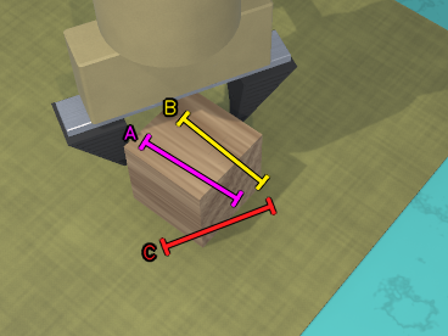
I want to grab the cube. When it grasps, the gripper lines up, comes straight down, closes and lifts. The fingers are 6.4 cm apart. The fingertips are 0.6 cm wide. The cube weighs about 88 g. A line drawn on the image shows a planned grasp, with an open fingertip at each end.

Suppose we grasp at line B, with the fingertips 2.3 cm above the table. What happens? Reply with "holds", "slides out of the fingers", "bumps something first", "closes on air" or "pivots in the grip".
holds
